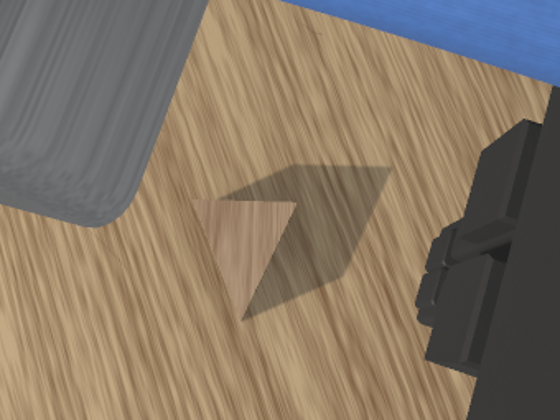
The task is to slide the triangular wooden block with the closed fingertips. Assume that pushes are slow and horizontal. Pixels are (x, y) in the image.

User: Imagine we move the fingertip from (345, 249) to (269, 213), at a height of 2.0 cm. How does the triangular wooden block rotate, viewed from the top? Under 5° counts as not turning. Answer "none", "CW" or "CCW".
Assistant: CCW
